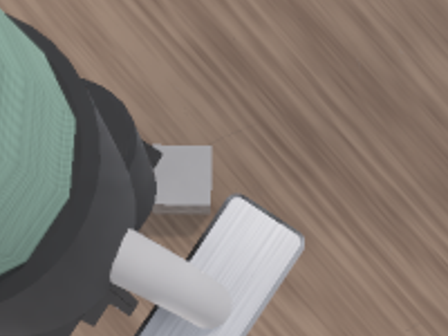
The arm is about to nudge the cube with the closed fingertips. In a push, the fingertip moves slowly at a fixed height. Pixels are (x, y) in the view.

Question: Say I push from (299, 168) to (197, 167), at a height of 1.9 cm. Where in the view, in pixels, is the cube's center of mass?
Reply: (181, 180)

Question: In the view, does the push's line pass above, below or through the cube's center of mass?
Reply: Above it

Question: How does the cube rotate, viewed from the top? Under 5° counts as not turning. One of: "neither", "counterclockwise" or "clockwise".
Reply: counterclockwise
